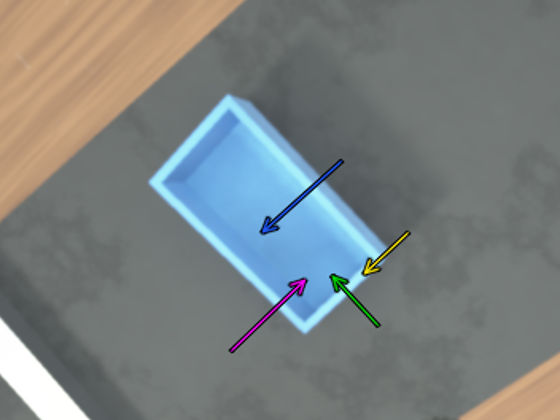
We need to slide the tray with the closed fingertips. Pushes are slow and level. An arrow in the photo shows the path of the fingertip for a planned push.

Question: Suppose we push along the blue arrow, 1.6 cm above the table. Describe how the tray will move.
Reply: It slides along with almost no turn.
